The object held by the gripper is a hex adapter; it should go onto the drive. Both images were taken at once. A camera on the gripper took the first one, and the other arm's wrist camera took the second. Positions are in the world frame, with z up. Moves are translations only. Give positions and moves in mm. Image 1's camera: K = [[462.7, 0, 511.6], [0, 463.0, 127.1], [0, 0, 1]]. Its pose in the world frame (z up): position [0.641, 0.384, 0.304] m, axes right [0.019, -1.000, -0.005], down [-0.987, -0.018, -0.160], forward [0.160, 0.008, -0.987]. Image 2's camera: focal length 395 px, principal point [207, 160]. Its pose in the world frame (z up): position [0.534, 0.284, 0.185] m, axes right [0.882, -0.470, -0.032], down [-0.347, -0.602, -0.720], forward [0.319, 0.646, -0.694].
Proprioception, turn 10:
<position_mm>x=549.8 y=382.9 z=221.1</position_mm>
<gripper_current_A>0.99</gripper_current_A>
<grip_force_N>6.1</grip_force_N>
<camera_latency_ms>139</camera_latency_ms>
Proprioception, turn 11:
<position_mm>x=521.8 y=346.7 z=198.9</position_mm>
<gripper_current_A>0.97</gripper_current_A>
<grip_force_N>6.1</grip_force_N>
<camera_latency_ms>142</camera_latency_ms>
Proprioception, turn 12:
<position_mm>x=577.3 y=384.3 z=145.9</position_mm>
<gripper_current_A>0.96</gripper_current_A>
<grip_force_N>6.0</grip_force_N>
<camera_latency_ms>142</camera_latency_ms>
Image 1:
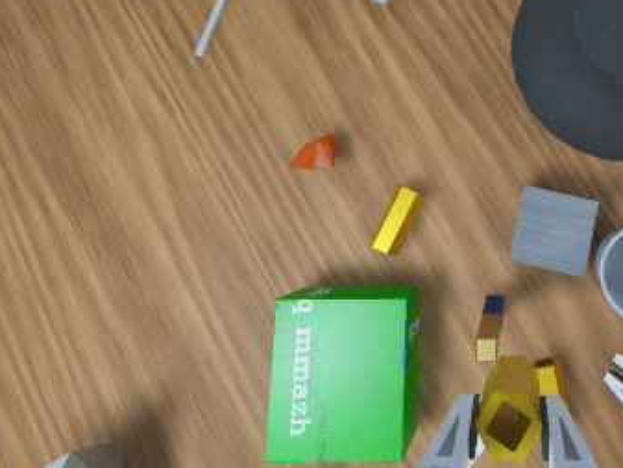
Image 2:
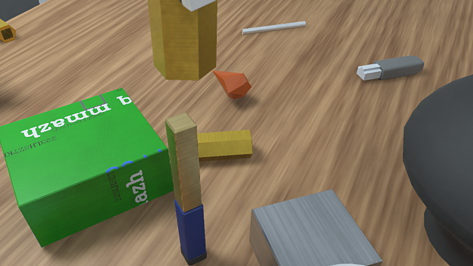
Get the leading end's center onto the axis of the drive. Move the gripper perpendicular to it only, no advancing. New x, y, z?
x=578.6 y=395.8 z=145.9

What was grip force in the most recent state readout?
6.0 N

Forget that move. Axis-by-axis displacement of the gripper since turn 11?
x=55.5 y=37.6 z=-53.0

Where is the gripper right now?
x=577.3 y=384.3 z=145.9

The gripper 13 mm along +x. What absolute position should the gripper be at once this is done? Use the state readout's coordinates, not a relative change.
x=590.3 y=384.3 z=145.9
